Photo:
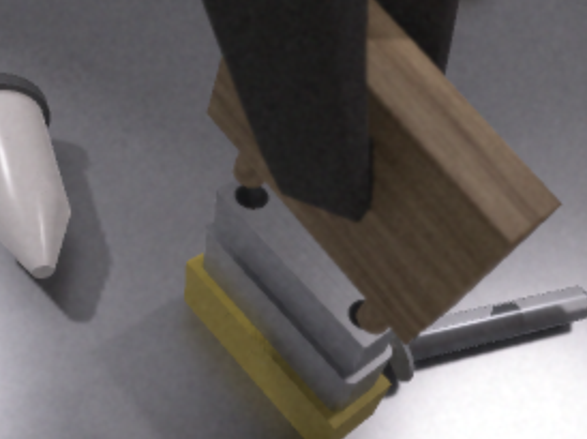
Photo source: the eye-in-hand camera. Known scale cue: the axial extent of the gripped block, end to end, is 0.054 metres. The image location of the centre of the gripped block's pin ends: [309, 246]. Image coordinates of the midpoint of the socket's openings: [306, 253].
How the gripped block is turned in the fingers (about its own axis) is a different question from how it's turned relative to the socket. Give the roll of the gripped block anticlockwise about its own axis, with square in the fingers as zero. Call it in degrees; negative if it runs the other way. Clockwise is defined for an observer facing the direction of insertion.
-18

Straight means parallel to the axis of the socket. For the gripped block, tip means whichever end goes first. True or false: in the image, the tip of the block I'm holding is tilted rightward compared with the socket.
False

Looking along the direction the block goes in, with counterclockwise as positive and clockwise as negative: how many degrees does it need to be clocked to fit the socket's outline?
-2°

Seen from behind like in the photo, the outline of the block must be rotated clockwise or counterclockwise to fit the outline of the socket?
clockwise
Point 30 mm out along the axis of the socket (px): [330, 171]

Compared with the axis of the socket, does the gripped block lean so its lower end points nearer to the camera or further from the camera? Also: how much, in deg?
3° further

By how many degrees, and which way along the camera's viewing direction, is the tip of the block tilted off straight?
3° away from the camera
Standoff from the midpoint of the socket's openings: 14 mm
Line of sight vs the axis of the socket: 38°
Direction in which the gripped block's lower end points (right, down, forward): [-0.37, 0.45, 0.81]
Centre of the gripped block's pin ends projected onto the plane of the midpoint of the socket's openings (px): [299, 281]
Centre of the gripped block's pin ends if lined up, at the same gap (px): [317, 218]

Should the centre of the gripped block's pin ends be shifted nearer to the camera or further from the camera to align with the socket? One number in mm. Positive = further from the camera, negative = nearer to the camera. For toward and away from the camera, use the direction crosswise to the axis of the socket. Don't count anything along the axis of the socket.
+9
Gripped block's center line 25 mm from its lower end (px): [347, 181]
